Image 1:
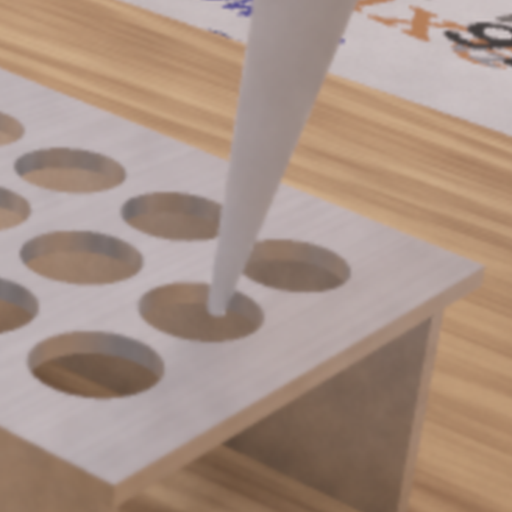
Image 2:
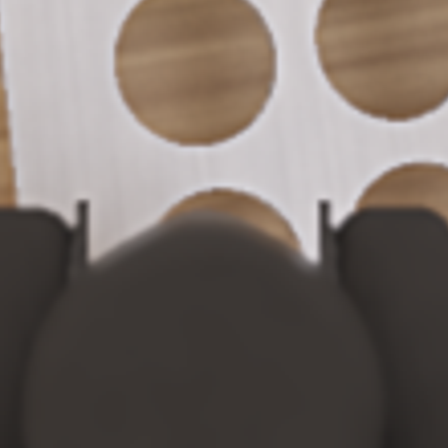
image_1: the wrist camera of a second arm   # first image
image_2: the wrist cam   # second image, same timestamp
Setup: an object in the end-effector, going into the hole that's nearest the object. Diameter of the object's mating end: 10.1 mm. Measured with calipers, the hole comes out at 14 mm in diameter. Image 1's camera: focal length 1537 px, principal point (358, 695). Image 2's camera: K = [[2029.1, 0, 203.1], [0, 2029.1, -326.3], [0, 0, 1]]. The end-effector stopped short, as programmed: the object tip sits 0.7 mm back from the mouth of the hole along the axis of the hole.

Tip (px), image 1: (216, 310)
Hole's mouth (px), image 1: (201, 311)
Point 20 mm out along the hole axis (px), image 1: (214, 132)
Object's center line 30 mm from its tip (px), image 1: (289, 51)
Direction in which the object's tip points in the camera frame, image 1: [-0.30, 0.66, 0.69]
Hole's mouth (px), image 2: (224, 276)
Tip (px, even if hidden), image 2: (203, 281)
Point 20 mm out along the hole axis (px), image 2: (278, 273)
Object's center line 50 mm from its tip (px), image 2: (203, 317)
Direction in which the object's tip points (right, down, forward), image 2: [0.00, 0.25, 0.97]
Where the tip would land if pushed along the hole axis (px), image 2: (202, 281)
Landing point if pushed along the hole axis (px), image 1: (215, 316)
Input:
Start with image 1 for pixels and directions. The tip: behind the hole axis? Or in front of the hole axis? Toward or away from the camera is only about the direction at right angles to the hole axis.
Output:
In front
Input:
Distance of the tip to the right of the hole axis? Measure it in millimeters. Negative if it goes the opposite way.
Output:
1.6
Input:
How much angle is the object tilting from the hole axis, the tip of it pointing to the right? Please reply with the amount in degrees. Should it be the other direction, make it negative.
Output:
-10
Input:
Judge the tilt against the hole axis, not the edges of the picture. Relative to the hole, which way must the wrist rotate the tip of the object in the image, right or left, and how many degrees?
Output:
Right, 10 degrees
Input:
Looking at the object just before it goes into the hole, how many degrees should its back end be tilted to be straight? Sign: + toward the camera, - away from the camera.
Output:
-6°
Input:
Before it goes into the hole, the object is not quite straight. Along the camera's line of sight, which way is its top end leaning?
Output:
Toward the camera
